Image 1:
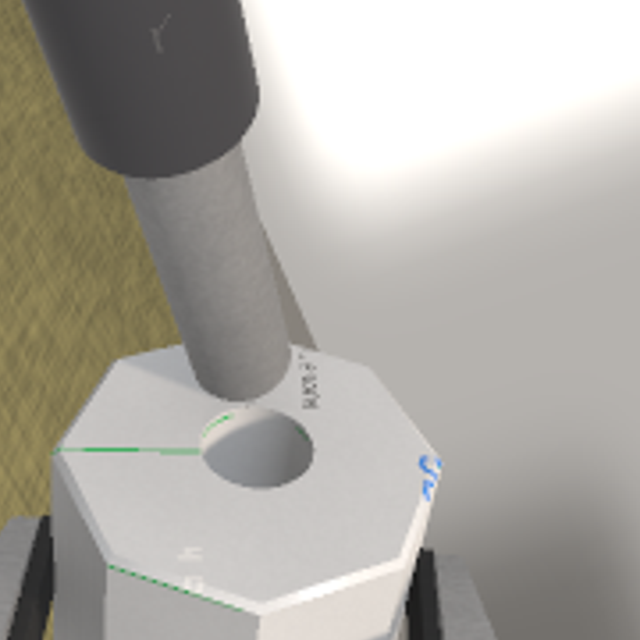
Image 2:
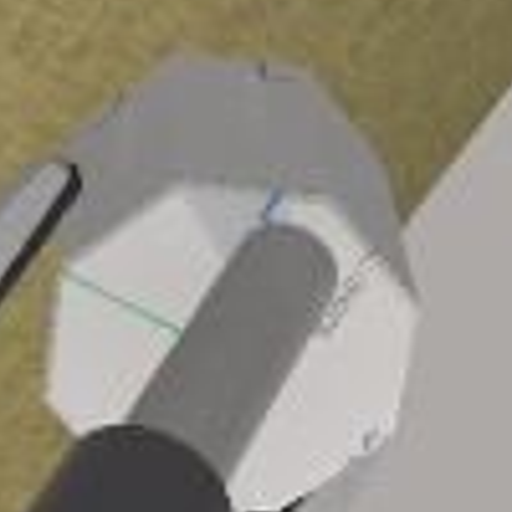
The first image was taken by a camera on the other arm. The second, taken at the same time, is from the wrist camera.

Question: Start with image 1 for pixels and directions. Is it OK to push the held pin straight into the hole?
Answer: No. Tilt the held pin's tail end 12 degrees right and 17 degrees away from the camera, pivoting on its tip. Shift the held pin 3.0 mm right and 12.0 mm towards the camera. Then guide it straight in.

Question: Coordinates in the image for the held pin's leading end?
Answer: x=241, y=358

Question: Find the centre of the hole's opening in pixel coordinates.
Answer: x=257, y=446

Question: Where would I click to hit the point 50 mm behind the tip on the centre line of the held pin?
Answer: x=151, y=59

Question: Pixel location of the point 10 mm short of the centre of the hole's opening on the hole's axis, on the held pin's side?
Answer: x=265, y=381

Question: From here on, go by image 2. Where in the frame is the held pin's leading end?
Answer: x=286, y=270

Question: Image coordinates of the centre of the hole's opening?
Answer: x=238, y=352

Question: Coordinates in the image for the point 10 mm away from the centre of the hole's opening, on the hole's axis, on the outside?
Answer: x=241, y=394

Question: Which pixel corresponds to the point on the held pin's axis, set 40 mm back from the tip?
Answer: x=160, y=476

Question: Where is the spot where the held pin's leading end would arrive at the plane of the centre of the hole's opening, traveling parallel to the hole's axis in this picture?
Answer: x=285, y=261

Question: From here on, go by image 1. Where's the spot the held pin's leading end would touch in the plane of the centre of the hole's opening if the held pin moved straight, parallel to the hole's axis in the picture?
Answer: x=240, y=372
